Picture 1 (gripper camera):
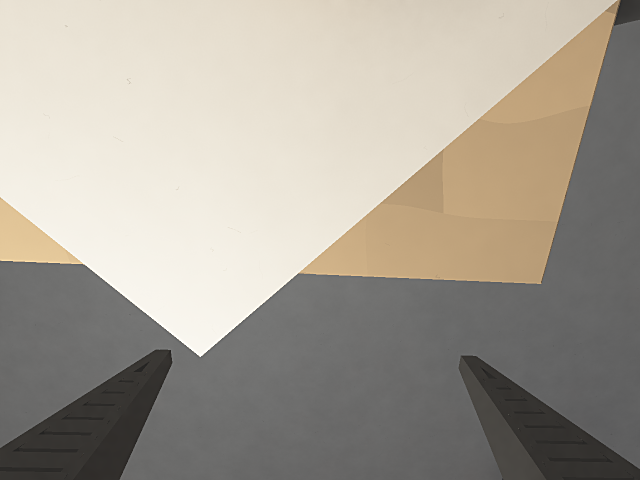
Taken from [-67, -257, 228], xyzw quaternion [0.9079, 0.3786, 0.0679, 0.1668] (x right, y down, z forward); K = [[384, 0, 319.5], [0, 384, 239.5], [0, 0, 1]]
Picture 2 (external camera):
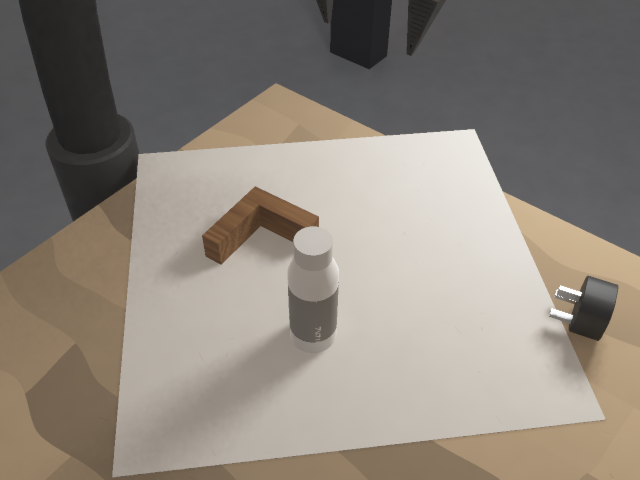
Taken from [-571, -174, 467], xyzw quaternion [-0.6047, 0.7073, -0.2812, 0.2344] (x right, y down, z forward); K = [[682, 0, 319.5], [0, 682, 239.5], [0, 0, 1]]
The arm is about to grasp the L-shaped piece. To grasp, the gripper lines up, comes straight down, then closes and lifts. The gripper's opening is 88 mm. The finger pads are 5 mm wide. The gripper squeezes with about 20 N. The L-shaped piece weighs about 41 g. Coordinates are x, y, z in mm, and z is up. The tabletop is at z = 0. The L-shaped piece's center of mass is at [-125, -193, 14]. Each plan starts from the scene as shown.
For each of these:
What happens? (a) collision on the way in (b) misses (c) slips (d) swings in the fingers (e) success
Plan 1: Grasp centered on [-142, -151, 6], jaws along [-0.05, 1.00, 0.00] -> e
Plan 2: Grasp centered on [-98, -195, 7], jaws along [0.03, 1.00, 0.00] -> c
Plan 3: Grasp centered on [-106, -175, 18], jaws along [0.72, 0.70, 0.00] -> e
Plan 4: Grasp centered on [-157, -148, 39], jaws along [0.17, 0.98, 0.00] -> b
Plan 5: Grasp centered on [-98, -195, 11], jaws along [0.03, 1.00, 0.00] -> c
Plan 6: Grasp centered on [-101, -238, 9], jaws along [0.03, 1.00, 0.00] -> a
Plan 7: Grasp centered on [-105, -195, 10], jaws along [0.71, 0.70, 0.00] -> a
